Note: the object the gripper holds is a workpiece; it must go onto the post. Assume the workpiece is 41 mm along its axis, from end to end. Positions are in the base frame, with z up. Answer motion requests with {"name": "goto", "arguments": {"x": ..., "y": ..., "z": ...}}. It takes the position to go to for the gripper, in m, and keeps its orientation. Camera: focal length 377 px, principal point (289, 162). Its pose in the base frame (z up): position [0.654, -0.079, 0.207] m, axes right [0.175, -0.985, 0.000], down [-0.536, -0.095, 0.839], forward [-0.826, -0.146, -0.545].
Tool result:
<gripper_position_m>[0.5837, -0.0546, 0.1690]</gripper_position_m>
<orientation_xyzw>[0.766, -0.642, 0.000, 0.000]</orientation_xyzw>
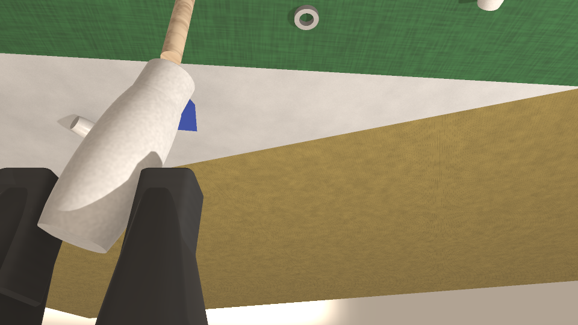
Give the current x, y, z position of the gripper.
[0.5837, -0.0546, 0.1690]
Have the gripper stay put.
{"name": "goto", "arguments": {"x": 0.5837, "y": -0.0546, "z": 0.1690}}
